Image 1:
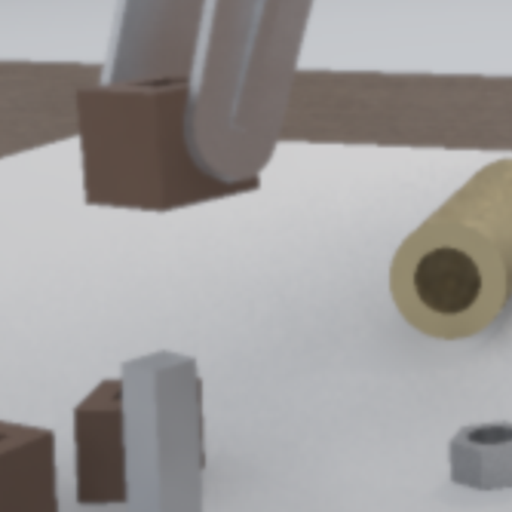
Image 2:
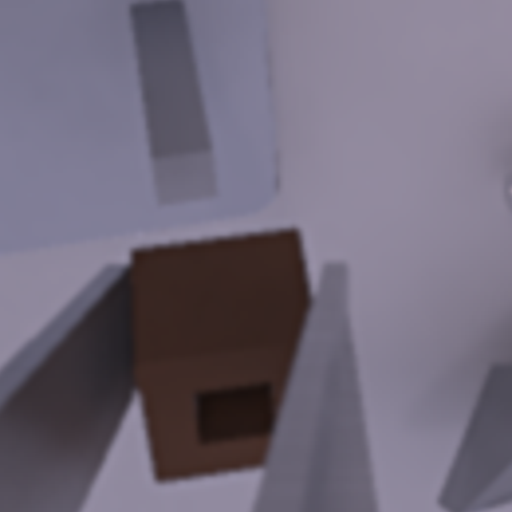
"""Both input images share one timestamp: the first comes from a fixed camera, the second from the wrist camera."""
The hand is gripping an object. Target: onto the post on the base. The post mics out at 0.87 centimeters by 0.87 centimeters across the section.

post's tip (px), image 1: (159, 360)
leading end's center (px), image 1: (173, 197)
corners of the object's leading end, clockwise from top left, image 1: (82, 204), (183, 182), (263, 189), (162, 213)
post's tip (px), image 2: (185, 178)
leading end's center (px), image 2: (222, 296)
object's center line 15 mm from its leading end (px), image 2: (232, 385)
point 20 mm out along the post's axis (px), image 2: (201, 274)
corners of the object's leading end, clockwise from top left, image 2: (128, 246), (300, 224), (309, 342), (149, 364)
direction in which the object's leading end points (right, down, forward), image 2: [-0.18, -0.59, 0.79]
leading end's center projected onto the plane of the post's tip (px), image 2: (198, 161)
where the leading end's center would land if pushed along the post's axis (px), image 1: (180, 358)
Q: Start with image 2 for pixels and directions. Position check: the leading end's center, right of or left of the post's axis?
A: right
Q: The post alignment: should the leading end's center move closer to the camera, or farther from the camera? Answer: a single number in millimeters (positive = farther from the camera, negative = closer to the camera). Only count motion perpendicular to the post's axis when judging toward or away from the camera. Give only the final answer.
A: 2.6
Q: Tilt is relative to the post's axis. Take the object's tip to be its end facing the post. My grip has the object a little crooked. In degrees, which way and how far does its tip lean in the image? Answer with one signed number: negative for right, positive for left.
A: -3°
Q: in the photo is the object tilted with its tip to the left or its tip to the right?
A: right
